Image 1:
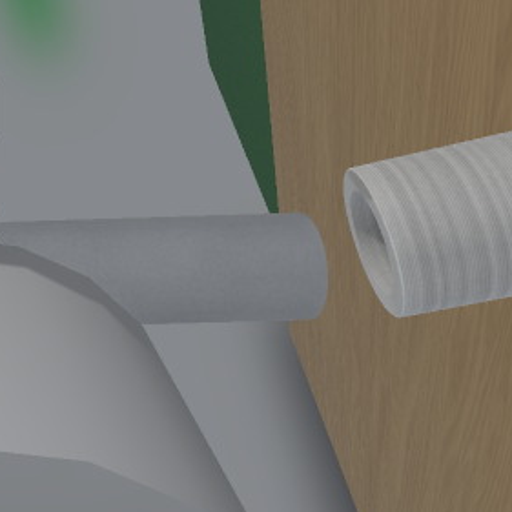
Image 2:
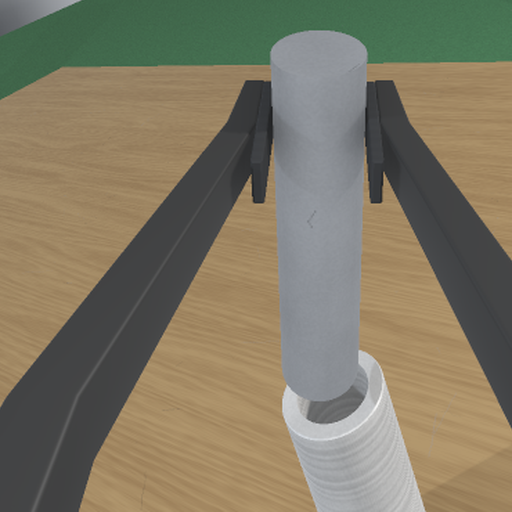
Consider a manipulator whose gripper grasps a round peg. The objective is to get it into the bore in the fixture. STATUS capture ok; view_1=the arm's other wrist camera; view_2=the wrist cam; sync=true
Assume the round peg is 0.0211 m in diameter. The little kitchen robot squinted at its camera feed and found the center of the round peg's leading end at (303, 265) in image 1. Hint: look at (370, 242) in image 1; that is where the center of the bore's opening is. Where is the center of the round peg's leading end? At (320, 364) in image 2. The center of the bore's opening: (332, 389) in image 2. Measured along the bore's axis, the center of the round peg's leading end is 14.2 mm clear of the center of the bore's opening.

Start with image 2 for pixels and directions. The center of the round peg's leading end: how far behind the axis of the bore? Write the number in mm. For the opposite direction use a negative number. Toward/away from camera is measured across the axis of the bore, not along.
-4.8
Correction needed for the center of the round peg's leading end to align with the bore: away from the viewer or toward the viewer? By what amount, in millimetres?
away, 4.8 mm
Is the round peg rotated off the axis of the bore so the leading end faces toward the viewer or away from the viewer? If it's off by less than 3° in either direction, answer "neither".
away
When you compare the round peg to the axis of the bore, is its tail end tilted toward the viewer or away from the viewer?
toward
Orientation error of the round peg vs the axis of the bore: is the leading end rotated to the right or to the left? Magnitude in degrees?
left, 12°
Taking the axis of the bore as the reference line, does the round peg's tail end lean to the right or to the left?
right
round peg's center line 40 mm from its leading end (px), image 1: (101, 271)
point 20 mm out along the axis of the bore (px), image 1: (267, 263)
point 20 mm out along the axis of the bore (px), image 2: (313, 333)
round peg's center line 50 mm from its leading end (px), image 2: (319, 223)
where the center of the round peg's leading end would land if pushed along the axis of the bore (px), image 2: (333, 404)
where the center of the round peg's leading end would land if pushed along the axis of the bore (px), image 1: (379, 249)
